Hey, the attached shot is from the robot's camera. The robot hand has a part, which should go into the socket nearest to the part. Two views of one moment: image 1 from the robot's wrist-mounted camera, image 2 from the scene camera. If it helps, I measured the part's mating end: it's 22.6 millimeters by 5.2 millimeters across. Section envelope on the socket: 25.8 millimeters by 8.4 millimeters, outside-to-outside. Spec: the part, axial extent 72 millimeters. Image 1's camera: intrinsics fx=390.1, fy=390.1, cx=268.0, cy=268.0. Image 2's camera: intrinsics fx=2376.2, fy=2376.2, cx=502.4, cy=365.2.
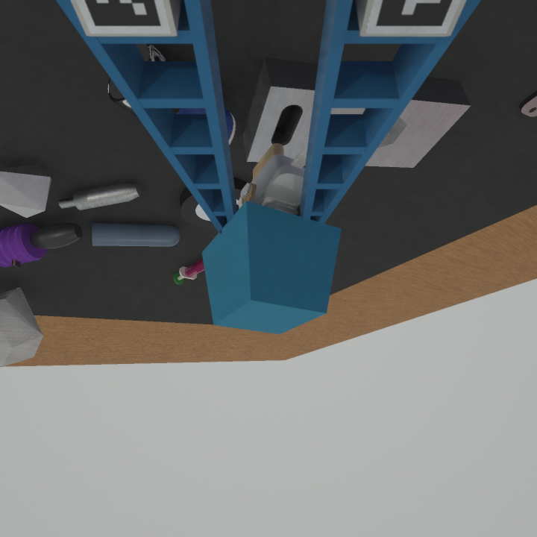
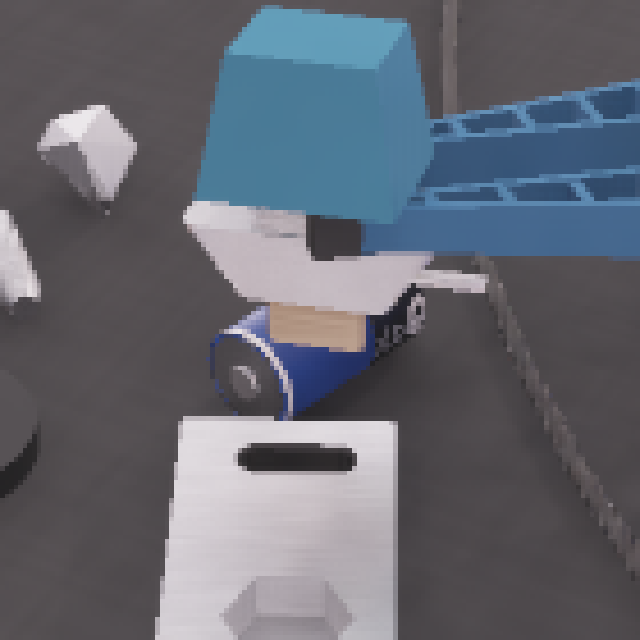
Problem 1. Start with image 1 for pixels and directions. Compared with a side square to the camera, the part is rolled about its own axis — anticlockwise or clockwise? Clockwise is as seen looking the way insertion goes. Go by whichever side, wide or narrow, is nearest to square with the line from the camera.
clockwise
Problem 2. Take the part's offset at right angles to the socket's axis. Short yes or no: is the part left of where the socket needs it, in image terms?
Yes
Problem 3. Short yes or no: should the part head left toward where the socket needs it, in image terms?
No
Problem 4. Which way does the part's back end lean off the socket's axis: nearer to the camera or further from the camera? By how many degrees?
3.5 deg nearer
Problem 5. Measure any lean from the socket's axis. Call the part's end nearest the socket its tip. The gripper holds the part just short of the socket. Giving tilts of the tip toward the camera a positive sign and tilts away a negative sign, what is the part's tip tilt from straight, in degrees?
-3.5°
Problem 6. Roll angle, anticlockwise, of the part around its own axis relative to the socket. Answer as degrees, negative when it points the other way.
-13.6
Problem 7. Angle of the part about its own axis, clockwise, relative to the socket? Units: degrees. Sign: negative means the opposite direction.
13.6
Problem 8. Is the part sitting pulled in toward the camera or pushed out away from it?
Pulled in toward the camera, 9 mm.
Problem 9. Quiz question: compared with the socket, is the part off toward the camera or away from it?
Toward it
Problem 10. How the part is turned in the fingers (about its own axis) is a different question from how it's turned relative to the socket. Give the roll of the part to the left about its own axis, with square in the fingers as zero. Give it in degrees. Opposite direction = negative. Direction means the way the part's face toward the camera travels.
-28.2
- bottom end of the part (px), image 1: (267, 158)
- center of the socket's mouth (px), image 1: (286, 126)
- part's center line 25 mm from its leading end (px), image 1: (267, 207)
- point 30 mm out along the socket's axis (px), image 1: (297, 179)
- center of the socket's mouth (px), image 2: (296, 458)
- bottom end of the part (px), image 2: (316, 341)
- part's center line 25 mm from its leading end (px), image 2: (317, 241)
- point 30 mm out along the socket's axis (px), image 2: (296, 353)
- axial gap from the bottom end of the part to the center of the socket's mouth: 23 mm
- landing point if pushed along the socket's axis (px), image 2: (316, 419)
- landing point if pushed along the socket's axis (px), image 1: (259, 118)
